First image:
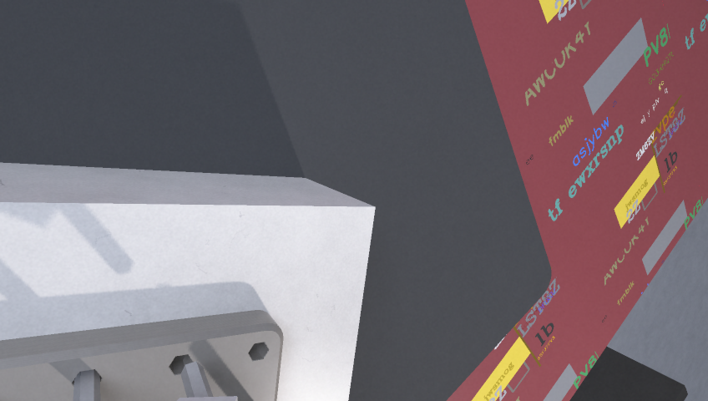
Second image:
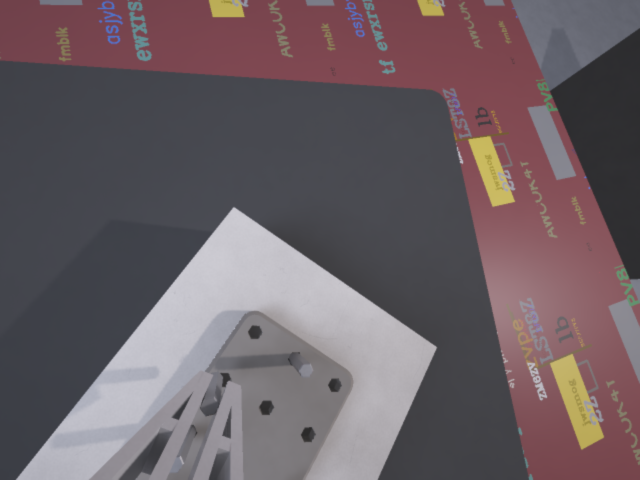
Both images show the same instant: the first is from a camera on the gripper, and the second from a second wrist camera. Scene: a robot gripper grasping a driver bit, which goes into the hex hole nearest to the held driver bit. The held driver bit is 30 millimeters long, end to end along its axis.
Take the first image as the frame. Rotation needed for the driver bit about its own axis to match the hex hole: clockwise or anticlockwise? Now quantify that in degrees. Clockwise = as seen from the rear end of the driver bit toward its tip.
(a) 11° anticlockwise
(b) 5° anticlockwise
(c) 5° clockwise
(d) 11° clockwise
d

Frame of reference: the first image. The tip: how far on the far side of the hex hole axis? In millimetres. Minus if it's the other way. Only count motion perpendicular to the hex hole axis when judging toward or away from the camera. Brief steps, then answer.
The first image: tip at [191, 369], hex hole at [181, 364]
The second image: tip at [215, 378], hex hole at [223, 380]
Let g be the gap along the axis, d the offset away from the first image's camera, and s the offset to the right in the first image
s ≈ 1.9 mm
In the first image it looks 2.2 mm out along the axis: 0.55 g + 0.84 d - 0.01 s = 2.2
In the second image it looks -3.0 mm across the axis (right is positive): 1.0 d + 0.03 s = -3.0
Solving: g = 8.7 mm, d = -3.1 mm
So: -3.1

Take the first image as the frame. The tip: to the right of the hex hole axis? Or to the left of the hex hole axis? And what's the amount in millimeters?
1.9 mm right
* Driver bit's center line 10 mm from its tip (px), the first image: [199, 394]
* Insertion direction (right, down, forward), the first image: [-0.51, -0.22, 0.83]
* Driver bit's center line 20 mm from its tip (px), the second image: [212, 395]
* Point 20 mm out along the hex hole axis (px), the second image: [219, 394]
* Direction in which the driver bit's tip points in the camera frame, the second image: [-0.26, 0.18, 0.95]
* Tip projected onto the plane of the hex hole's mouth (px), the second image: [217, 373]
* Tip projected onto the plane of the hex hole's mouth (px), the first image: [185, 352]
